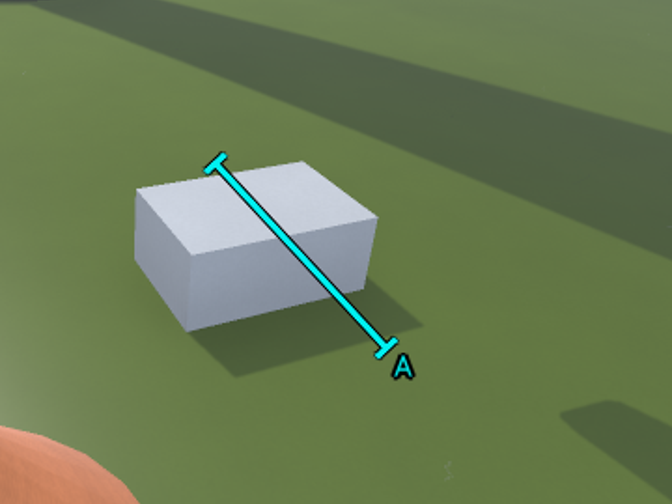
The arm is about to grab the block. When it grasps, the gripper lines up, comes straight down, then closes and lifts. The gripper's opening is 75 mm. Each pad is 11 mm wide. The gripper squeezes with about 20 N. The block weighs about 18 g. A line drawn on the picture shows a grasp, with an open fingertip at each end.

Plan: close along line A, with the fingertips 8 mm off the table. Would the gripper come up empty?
No.
